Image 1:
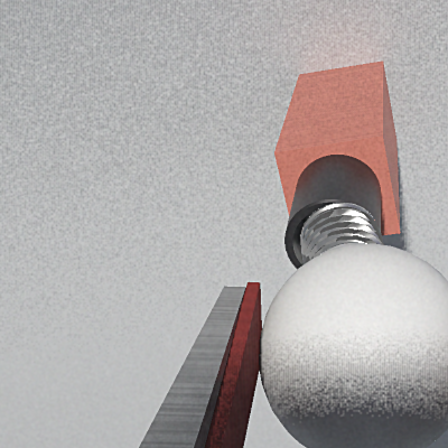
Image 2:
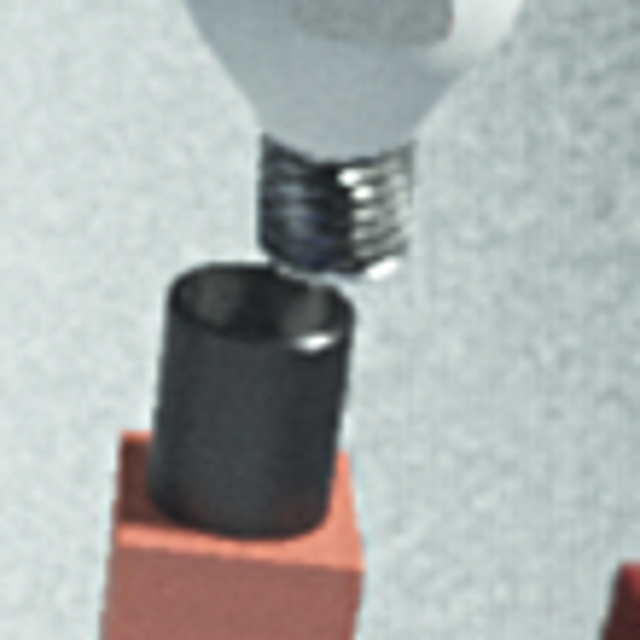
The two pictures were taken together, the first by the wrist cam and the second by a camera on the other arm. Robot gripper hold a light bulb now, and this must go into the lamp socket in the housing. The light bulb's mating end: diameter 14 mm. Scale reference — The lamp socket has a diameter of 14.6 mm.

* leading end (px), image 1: [339, 235]
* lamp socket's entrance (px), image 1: [332, 243]
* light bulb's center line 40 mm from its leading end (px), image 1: [376, 392]
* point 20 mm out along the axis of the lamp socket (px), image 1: [325, 303]
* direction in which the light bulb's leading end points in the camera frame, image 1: [-0.17, -0.42, 0.89]
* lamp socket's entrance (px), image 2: [261, 299]
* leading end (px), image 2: [330, 245]
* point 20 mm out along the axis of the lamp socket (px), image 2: [285, 104]
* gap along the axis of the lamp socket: 0.75 cm
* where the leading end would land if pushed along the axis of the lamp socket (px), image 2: [321, 318]
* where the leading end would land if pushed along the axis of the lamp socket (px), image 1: [341, 215]

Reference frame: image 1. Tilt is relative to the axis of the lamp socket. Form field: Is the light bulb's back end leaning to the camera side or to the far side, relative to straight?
The back end leans 1.5° to the far side.

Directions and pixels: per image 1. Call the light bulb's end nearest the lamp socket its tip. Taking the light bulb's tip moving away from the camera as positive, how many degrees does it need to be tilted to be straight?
1.5°

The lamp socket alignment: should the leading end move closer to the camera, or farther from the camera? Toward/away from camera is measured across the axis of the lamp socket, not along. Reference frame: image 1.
farther

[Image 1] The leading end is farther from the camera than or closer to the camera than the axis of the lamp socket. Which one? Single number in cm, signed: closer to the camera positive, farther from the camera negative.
0.59

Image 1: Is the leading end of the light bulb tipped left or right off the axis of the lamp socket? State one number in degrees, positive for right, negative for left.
-10.0

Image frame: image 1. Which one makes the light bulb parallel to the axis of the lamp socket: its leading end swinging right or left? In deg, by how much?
right, 10.0°

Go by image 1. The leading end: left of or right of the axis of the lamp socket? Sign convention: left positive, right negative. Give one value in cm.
-0.11

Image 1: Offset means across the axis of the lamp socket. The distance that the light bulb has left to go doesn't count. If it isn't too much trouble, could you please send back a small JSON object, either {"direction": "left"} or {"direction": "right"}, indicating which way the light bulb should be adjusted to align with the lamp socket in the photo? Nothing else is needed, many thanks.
{"direction": "left"}

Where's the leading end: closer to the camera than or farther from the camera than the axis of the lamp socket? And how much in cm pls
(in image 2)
closer, 0.21 cm

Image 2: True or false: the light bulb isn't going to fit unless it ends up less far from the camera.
False
